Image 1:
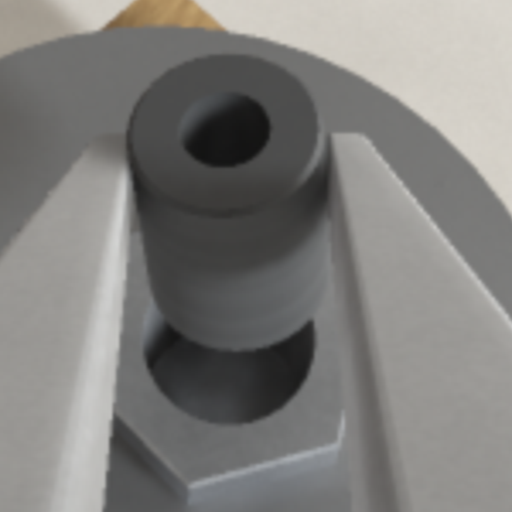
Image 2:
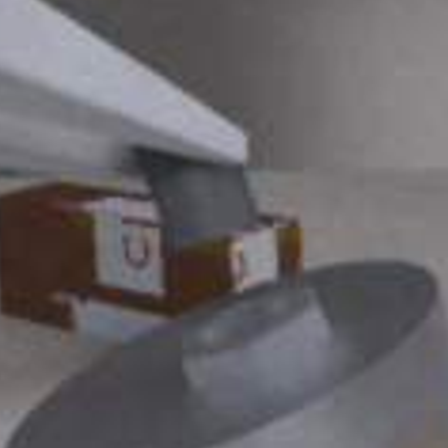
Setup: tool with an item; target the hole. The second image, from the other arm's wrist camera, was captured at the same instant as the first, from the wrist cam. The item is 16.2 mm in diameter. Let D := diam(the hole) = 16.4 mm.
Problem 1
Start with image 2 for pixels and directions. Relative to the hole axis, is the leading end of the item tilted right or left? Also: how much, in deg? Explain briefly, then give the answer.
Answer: Leading end at (216, 236)
10 mm back along its center line: (196, 180)
If it were straight, that would be at (193, 183)
The difference has a component of 4.3 px right
At about 6.02 px/mm, that's 4.3 / 6.02 = 0.7 mm
Its back end leans asin(0.7 / 10) = 4° that way, so its leading end points left
=> left, 4°
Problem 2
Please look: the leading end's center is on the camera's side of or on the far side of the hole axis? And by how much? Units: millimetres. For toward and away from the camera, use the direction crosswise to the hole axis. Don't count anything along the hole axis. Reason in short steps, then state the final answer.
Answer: Image 2: leading end at (216, 236), hole at (246, 320)
Image 1: leading end at (239, 267), hole at (228, 337)
Let g be the gap along the axis, d the offset away from image 2's camera, and s the offset to the right in image 2
s ≈ 0.8 mm
In image 2 it looks 15.1 mm out along the axis: 0.96 g + 0.27 d = 15.1
In image 1 it looks 0.2 mm across the axis (right is positive): -0.81 d + 0.59 s = 0.2
Solving: g = 15.6 mm, d = 0.3 mm
=> far side, 0.3 mm
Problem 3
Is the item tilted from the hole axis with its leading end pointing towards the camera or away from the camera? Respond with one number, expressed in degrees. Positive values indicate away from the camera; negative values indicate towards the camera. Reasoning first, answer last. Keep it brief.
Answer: If it were straight, the item would be seen about 77° from end-on
It's seen about 88° from end-on
Its back end leans 88 - 77 = 11° away from the camera, so its leading end points towards the camera
=> -11
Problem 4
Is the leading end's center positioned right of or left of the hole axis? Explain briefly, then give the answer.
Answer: Leading end at (216, 236), hole at (246, 320)
Gap along the axis ≈ 15.6 mm
Pushed straight in, it lands at (250, 318)
Its miss has a component of 4.9 px right
Scale that way ≈ 5.89 px/mm
Offset = 4.9 / 5.89 = 0.8 mm
=> right
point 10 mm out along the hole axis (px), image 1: (233, 299)
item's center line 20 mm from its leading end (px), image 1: (225, 134)
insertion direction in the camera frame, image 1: [-0.04, 0.58, 0.81]
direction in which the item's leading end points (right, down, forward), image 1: [0.06, 0.72, 0.69]
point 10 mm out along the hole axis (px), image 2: (224, 268)
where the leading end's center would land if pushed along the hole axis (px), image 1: (232, 328)
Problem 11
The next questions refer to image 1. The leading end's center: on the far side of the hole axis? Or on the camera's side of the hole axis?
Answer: far side
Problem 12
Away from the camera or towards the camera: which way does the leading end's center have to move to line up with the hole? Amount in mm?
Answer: towards, 0.9 mm
